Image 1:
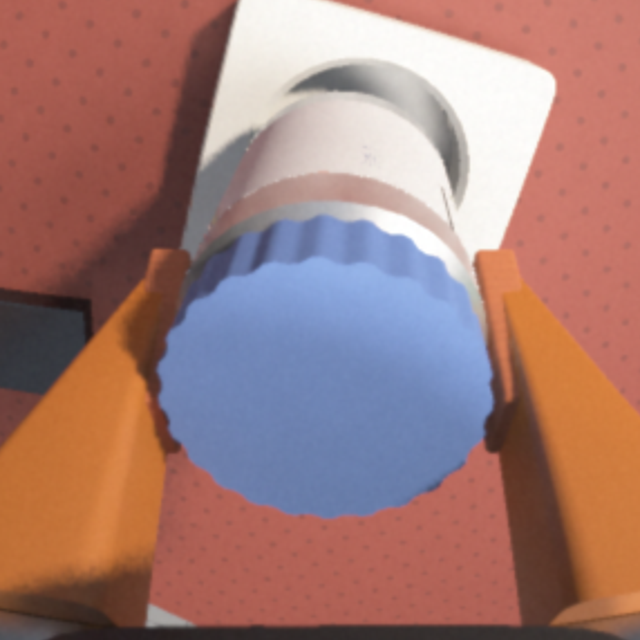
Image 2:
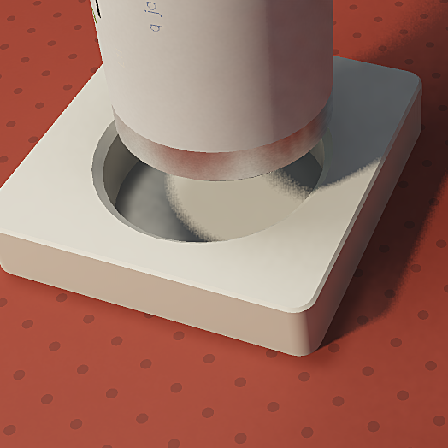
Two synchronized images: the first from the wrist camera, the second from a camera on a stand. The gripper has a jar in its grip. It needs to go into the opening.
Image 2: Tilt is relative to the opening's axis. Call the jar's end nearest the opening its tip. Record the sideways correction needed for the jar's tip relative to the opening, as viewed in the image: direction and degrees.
Right, 3.5°
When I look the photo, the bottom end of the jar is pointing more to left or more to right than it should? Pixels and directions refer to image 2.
left
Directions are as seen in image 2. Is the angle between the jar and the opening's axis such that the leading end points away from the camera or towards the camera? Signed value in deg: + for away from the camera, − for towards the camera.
-2.5
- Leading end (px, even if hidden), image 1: (342, 190)
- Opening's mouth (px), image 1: (358, 169)
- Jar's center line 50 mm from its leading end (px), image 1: (332, 307)
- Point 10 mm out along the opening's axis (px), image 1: (359, 183)
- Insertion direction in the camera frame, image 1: [-0.01, -0.32, 0.95]
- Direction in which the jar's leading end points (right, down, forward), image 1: [0.03, -0.37, 0.93]
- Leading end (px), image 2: (225, 115)
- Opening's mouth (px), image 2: (213, 152)
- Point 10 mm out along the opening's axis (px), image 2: (206, 119)
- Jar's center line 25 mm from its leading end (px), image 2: (215, 16)
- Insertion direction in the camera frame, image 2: [0.02, 0.65, 0.76]
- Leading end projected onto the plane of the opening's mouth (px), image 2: (231, 147)
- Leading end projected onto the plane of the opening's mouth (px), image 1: (342, 177)
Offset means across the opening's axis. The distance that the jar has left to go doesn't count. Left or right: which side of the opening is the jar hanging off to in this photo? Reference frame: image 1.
left
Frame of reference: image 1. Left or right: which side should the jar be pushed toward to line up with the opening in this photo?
right
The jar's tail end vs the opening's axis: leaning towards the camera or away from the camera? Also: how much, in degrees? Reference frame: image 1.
Away, 3.2°
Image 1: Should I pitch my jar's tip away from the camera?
Yes.
